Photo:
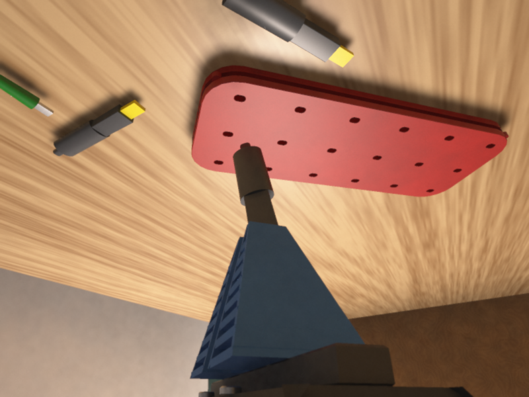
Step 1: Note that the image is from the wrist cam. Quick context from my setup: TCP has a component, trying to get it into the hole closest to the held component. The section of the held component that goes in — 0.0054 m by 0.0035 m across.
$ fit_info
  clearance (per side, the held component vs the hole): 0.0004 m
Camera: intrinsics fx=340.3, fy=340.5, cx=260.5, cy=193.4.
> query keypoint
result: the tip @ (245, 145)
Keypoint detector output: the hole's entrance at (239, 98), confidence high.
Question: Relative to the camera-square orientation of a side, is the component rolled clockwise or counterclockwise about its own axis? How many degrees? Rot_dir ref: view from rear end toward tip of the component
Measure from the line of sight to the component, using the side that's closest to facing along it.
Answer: Hard to tell from this view: probably between 22° clockwise and 8° counterclockwise. A closer look or another angle would help.

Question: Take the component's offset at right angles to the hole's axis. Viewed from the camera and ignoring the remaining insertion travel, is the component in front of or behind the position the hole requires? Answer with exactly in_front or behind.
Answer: behind

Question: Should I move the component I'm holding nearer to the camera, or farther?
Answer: I should move it nearer.

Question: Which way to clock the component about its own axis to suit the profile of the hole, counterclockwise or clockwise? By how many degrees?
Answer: Hard to tell from this view: probably between 43° clockwise and 13° clockwise. A closer look or another angle would help.

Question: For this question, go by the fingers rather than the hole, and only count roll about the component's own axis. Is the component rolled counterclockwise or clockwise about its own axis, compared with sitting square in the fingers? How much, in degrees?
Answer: Can't tell exactly from this view: probably between 7° counterclockwise and 37° counterclockwise. A closer look or another angle would help.

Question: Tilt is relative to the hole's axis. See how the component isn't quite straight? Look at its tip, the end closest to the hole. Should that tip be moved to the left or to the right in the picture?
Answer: Right

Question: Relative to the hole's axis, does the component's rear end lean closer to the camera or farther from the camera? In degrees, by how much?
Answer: 20° closer

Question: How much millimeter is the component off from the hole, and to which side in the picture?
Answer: 2 mm to the right

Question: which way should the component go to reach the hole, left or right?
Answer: left
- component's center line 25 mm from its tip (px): (252, 175)
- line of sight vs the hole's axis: 43°
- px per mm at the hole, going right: 1.9
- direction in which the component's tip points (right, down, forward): [-0.16, -0.63, 0.76]
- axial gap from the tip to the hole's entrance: 25 mm
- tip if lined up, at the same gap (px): (241, 135)
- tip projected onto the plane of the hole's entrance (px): (243, 109)
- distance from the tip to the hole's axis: 8 mm
